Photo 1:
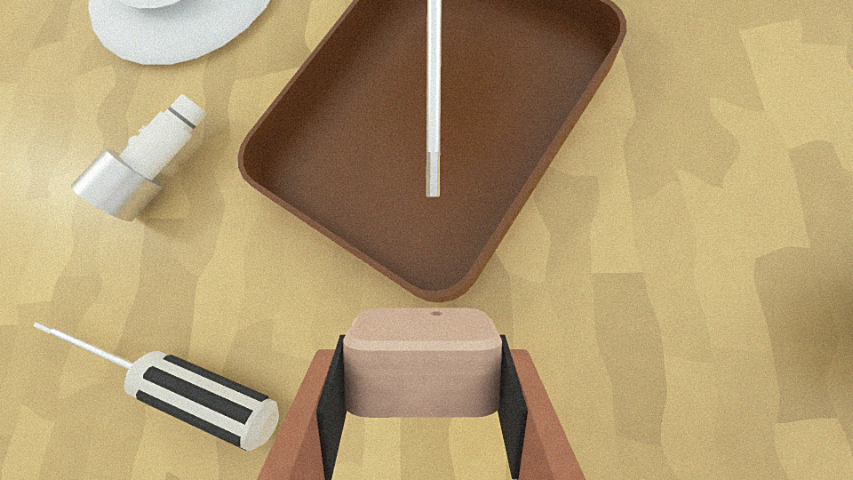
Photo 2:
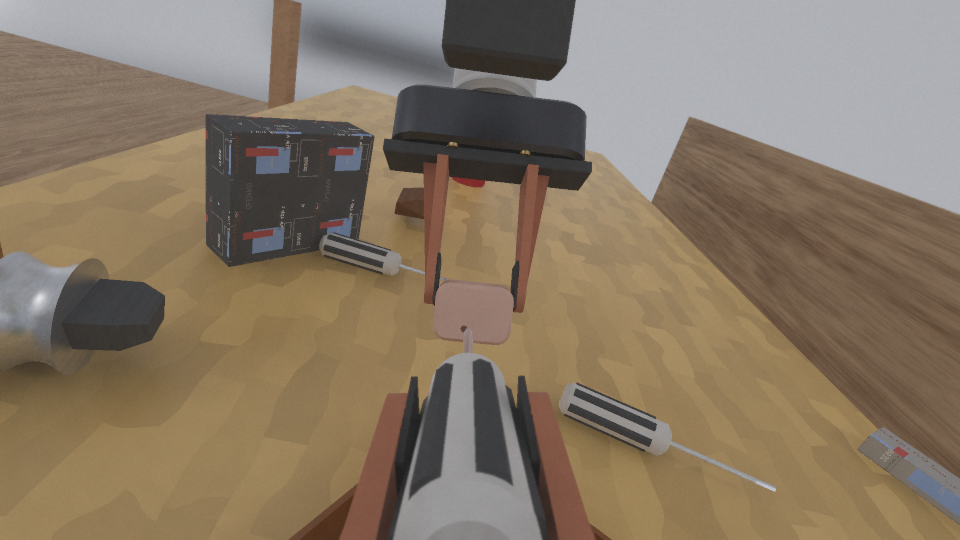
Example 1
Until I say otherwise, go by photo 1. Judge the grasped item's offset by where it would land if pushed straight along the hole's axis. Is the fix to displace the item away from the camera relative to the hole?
Yes
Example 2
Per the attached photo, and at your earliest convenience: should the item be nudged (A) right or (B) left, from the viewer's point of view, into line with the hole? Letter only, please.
A
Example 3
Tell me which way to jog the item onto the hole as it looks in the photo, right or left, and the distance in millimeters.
Right, 1.2 millimeters
